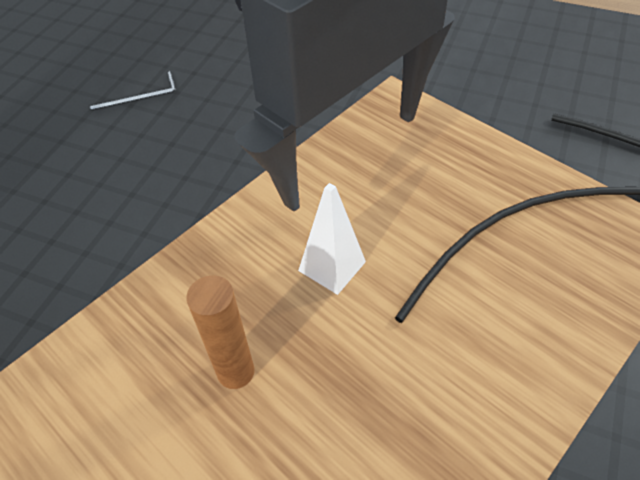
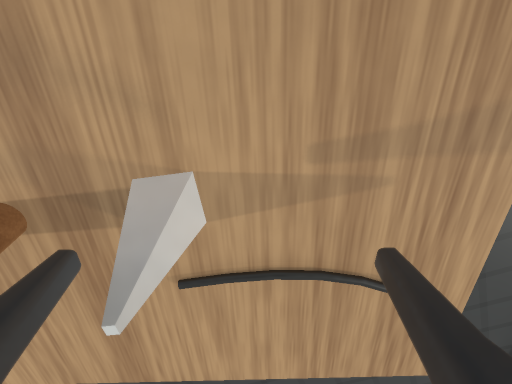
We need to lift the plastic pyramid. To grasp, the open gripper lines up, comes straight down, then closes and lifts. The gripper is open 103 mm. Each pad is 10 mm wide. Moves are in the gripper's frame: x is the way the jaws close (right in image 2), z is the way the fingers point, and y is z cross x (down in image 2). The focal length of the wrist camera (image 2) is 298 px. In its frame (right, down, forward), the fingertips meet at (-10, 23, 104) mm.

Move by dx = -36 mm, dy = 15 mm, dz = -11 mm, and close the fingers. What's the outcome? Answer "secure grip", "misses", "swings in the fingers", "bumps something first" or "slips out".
secure grip

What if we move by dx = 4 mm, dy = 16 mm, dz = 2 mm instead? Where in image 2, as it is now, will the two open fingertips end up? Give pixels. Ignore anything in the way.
(106, 287) and (377, 285)
